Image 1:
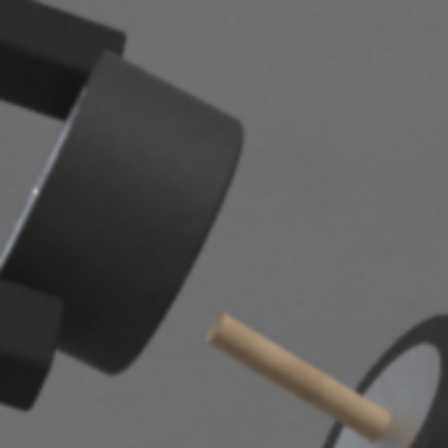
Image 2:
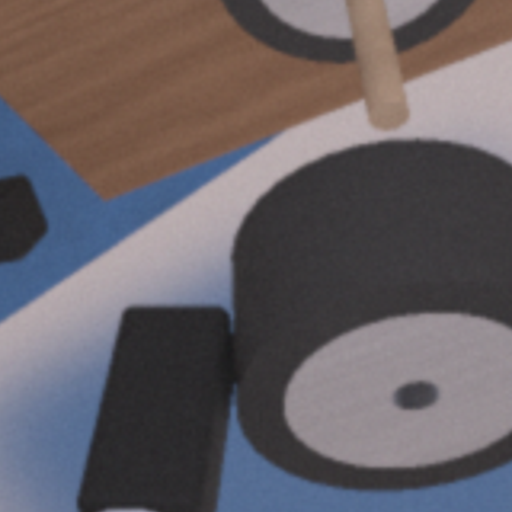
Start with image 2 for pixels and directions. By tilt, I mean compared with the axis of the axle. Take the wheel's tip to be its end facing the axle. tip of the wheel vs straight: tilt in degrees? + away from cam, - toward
+4°
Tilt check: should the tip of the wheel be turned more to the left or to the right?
left
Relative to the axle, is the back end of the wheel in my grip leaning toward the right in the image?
No
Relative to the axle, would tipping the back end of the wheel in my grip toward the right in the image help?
Yes
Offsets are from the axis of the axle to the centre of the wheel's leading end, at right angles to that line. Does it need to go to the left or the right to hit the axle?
right
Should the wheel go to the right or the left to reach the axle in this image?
The right
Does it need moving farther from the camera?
No.
